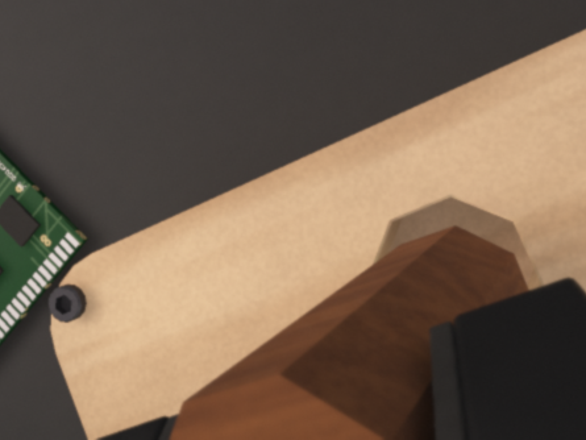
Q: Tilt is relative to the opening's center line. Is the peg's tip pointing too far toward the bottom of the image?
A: No

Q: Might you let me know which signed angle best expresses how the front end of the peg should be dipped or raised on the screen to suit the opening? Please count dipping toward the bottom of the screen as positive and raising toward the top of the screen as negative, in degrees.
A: +5°

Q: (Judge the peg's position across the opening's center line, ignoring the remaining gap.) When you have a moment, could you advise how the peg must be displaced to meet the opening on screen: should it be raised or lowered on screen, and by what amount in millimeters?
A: Raised, 1.4 mm

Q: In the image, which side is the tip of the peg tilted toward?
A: Right

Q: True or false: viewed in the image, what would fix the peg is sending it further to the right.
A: False
